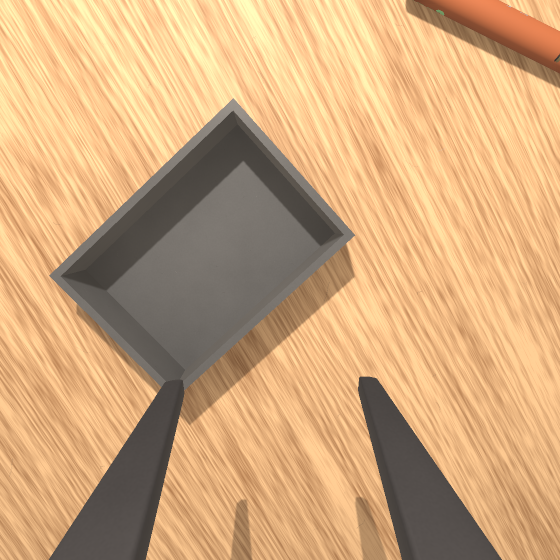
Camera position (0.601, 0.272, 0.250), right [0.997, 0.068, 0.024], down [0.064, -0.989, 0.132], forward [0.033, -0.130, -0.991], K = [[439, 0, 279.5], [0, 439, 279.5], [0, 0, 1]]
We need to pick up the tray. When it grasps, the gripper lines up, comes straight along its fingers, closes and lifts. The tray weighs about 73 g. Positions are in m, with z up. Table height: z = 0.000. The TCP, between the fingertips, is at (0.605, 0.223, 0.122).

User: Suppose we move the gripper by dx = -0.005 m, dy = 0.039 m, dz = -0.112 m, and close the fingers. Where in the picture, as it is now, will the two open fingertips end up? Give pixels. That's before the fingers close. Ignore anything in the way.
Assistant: (217, 239) and (315, 238)

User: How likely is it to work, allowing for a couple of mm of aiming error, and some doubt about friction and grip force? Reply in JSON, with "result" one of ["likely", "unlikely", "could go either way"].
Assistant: {"result": "unlikely"}

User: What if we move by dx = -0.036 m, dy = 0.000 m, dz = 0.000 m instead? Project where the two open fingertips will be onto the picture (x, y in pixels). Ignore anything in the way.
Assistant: (61, 380) and (238, 376)

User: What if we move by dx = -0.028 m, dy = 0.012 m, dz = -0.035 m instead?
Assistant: (128, 316) and (269, 314)

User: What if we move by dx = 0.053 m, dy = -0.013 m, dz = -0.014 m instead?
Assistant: (345, 415) and (499, 412)

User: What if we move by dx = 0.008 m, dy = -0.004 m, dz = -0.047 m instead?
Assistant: (225, 355) and (354, 353)
